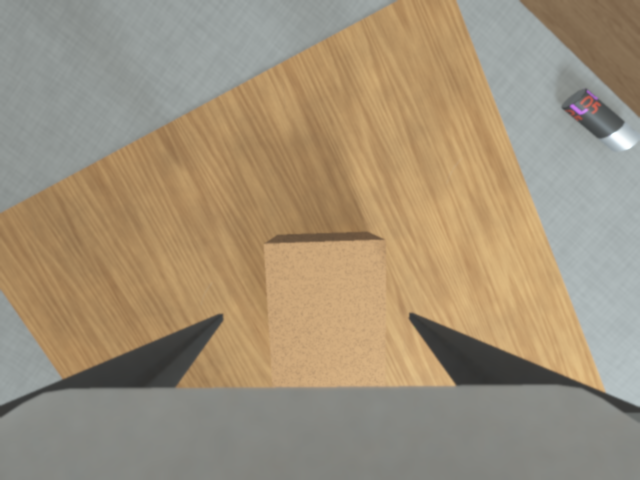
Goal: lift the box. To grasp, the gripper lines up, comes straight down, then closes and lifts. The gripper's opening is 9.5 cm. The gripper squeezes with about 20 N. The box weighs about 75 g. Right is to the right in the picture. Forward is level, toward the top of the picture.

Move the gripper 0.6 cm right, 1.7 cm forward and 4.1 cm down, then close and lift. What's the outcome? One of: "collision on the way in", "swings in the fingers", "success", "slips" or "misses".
success
